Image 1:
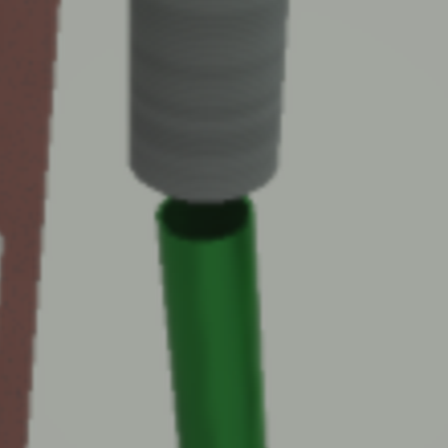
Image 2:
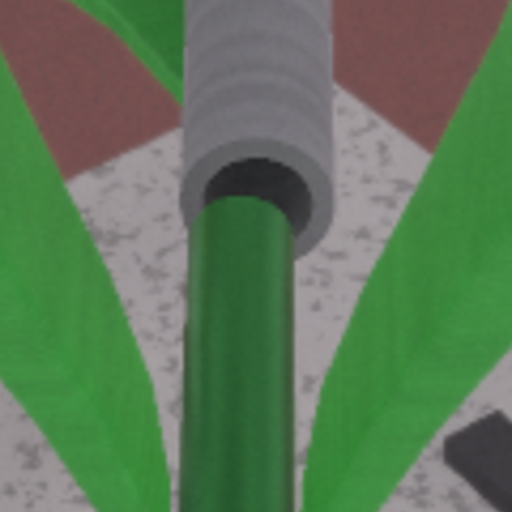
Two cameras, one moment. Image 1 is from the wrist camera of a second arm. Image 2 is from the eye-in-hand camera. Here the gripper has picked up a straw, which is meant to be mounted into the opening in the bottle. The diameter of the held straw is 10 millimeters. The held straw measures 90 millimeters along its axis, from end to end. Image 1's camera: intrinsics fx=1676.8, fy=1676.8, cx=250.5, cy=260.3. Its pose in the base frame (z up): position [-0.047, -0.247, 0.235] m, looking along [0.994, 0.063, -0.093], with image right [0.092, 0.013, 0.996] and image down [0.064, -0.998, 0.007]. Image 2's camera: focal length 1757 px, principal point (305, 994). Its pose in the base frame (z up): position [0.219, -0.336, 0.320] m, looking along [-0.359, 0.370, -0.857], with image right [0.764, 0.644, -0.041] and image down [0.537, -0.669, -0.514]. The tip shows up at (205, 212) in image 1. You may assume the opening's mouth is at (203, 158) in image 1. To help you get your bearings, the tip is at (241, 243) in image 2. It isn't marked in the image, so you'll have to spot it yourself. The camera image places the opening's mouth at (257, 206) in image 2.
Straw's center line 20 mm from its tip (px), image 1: (216, 365)
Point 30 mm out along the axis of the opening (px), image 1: (196, 388)
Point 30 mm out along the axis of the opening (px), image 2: (255, 447)
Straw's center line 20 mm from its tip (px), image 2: (238, 389)
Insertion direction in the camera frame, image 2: [-0.01, -0.90, 0.43]
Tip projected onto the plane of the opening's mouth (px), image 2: (241, 202)
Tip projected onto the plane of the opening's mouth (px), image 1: (206, 166)
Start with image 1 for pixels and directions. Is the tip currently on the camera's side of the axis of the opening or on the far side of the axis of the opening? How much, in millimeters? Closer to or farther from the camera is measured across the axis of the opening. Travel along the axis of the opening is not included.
1.5 mm to the camera's side
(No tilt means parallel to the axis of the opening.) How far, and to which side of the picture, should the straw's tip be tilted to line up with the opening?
5° to the right
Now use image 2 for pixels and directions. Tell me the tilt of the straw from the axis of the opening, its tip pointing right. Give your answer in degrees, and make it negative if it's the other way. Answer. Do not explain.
0
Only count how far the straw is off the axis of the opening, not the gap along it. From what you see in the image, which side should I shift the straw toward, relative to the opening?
The right
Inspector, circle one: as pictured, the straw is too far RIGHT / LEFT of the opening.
Left
